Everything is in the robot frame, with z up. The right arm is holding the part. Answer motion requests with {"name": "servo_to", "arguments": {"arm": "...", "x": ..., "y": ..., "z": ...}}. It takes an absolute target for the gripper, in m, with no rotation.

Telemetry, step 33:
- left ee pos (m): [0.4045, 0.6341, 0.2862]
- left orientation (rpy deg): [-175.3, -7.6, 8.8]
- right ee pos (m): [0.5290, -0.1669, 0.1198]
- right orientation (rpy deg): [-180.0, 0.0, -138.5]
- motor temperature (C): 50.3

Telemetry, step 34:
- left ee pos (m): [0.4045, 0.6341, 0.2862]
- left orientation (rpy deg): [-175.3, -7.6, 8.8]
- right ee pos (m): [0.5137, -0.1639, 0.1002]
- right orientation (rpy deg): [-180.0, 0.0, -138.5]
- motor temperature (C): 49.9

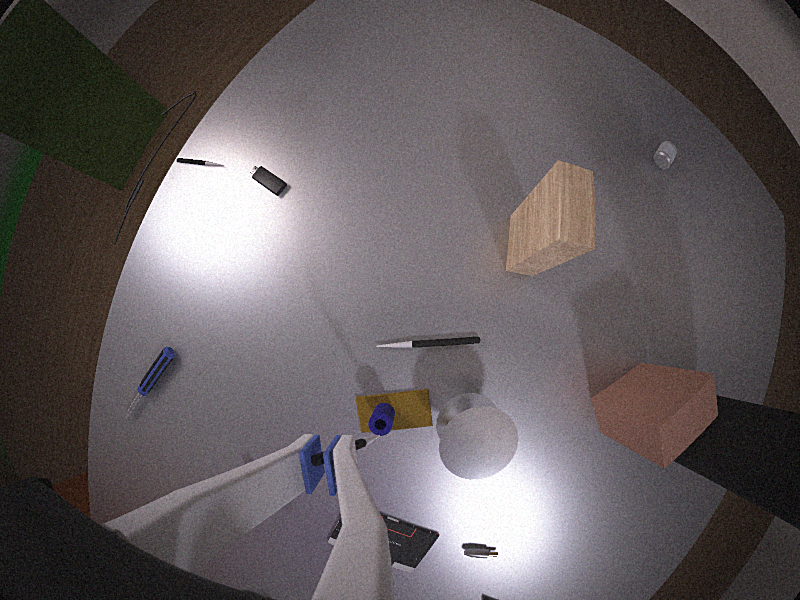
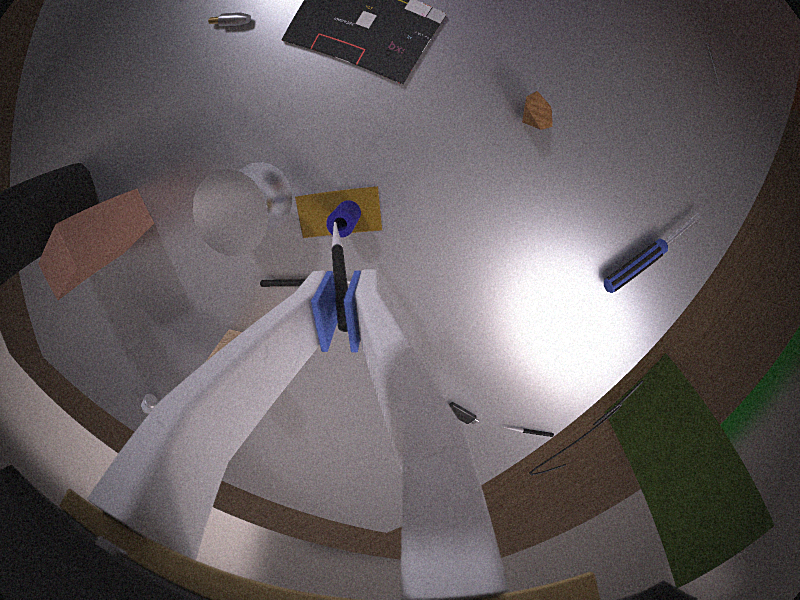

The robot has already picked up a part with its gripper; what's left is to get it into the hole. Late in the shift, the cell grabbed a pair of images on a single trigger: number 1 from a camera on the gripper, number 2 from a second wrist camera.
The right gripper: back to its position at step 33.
{"name": "servo_to", "arguments": {"arm": "right", "x": 0.5290, "y": -0.1669, "z": 0.1198}}
